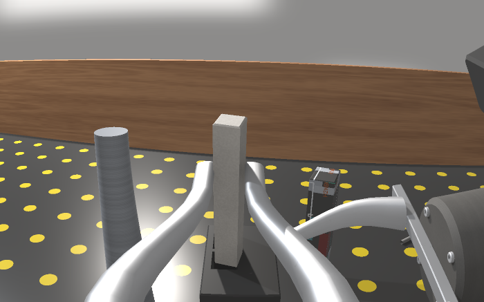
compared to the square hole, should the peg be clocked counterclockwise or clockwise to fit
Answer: counterclockwise

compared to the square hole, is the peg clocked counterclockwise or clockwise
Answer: clockwise

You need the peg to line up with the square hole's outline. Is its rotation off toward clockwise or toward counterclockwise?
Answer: It's off toward clockwise.

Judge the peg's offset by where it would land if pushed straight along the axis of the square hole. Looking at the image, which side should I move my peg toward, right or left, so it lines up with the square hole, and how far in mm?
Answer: Left, 1.9 mm

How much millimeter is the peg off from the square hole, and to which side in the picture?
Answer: 1.9 mm to the right

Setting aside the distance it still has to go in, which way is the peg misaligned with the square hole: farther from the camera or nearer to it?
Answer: Farther

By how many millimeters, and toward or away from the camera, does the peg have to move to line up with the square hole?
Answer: 1.0 mm toward the camera.

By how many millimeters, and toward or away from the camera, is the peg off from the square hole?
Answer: 1.0 mm away from the camera.

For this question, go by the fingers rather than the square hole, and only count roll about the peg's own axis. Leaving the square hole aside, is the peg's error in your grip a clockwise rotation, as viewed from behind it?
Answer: Yes

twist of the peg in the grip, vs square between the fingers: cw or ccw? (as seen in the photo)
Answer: cw

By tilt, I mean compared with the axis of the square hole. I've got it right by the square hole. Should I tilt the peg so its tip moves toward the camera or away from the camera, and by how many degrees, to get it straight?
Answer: Tip toward the camera, 2.1°
